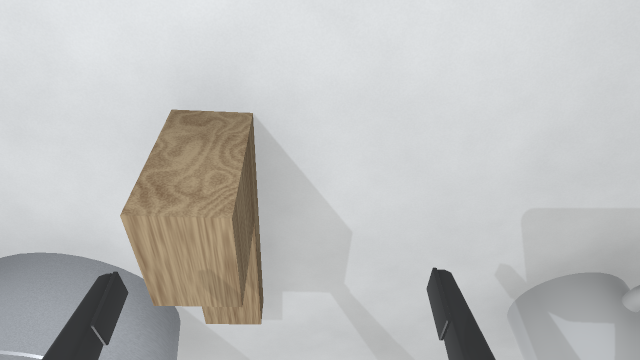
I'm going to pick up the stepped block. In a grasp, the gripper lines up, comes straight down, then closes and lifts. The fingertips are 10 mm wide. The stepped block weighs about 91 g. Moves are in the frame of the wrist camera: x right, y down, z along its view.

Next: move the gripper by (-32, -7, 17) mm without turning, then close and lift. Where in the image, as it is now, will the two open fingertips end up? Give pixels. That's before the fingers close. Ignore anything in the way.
(48, 246) and (314, 243)

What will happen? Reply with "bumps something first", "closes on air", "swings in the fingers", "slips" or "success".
closes on air

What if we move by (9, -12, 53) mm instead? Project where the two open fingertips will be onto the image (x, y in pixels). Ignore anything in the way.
(209, 219) and (416, 217)

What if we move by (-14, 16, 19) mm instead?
(109, 317) and (370, 314)

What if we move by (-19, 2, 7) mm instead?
(68, 283) and (357, 280)

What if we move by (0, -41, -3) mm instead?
(119, 128) and (431, 127)

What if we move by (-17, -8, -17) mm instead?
(16, 265) and (377, 261)
